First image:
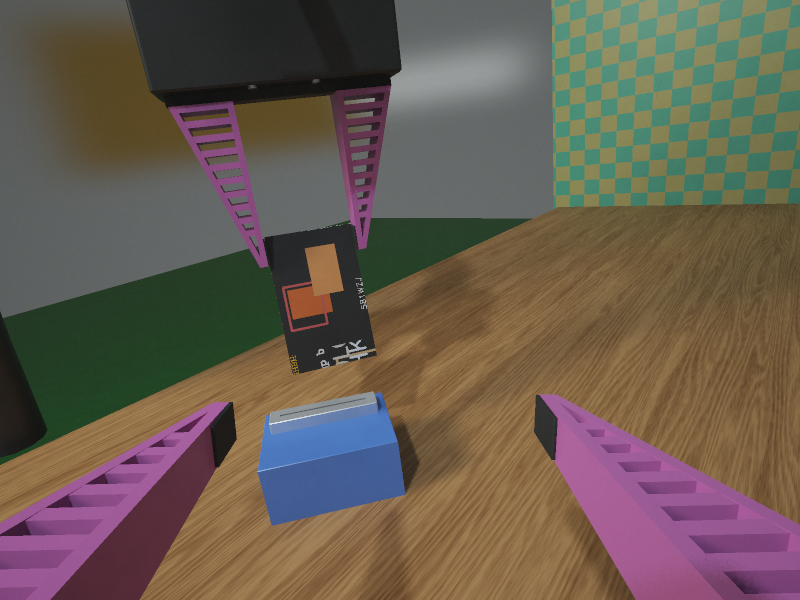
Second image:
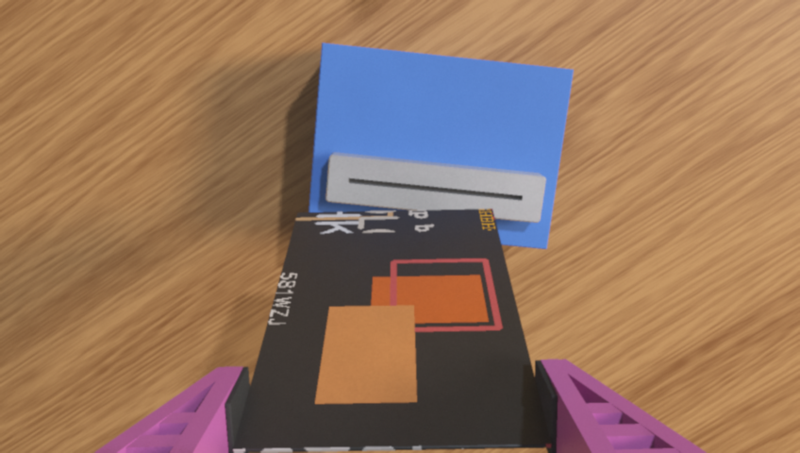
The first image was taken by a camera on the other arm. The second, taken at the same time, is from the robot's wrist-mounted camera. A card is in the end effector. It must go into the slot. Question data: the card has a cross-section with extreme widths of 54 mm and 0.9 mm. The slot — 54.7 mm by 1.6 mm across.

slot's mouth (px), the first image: x=323, y=406
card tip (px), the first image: x=335, y=365
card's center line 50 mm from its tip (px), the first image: x=319, y=287
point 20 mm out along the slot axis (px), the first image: x=317, y=379
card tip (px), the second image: x=395, y=211
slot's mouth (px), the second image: x=435, y=189
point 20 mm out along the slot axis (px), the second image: x=439, y=200
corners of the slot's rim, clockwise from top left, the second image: x=351, y=178, x=520, y=195, x=519, y=200, x=350, y=183
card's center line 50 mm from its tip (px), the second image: x=393, y=320
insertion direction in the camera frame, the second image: [0.00, -0.20, 0.98]
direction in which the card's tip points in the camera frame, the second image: [0.00, -0.48, 0.88]
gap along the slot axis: 26 mm
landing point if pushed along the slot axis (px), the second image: x=395, y=195
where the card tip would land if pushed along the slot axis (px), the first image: x=342, y=400
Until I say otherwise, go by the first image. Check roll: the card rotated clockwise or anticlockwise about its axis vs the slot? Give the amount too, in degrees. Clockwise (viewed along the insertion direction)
anticlockwise, 7°
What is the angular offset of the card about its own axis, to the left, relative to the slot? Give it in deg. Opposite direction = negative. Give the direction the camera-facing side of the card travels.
-7
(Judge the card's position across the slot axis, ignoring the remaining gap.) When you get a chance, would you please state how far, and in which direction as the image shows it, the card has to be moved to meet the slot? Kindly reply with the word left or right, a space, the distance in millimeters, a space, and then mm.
left 13 mm
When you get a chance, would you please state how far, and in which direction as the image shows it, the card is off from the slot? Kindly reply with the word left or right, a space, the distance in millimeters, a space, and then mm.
right 13 mm
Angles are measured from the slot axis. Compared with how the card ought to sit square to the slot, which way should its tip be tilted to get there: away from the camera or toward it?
Away from the camera
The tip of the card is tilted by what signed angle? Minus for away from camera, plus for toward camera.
+17°
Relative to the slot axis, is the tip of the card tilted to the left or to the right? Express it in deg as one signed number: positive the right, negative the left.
1
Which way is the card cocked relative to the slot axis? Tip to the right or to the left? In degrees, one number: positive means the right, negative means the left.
1
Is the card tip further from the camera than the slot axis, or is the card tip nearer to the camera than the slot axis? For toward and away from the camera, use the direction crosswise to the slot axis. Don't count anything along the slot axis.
further
